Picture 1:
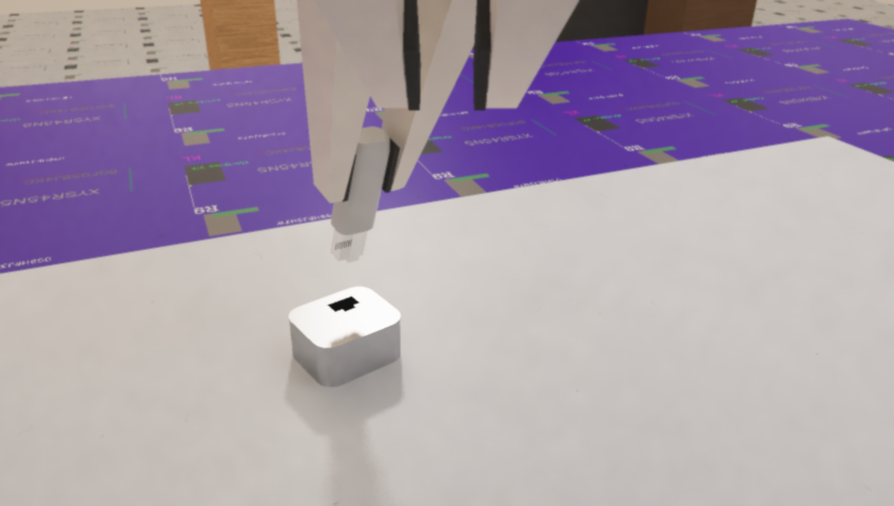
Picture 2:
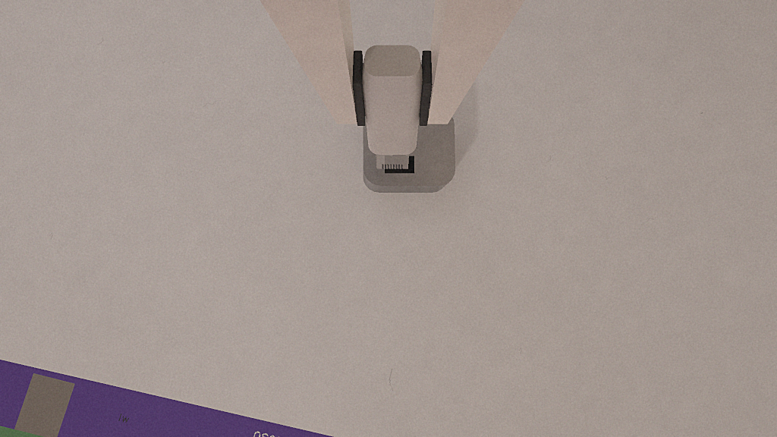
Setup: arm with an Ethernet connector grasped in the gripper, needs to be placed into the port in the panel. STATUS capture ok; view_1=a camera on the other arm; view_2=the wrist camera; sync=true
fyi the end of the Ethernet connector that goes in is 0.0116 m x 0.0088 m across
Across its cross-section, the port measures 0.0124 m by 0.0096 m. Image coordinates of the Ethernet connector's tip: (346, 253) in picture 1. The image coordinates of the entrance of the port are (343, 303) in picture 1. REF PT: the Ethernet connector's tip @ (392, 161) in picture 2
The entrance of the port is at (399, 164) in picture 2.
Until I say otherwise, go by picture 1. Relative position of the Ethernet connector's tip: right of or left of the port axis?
Right
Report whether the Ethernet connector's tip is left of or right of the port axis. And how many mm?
Right, 2 mm
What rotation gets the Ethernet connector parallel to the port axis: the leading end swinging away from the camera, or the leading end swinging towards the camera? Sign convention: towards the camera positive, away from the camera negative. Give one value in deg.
12
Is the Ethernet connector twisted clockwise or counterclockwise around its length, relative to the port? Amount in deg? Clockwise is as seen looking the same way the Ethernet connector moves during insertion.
Clockwise, 1°
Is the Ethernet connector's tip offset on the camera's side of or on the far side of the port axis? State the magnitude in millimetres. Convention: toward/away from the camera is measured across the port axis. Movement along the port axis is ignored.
Far side, 5 mm
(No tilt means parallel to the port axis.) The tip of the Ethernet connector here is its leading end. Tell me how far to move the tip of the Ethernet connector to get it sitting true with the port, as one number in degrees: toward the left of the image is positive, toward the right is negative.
-11°
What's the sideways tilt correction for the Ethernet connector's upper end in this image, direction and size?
Left, 11°
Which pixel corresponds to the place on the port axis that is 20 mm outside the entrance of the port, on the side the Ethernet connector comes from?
(341, 261)
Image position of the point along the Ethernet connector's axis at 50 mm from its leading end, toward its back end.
(366, 150)
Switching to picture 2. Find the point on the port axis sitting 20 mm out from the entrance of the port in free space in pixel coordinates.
(404, 153)
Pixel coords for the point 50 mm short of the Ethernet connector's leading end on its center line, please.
(392, 76)
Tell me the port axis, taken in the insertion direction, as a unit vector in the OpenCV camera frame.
[-0.07, 0.09, 0.99]
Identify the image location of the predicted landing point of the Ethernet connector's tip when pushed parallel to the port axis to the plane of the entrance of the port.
(388, 171)
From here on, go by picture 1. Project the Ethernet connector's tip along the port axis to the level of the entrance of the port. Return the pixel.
(349, 297)
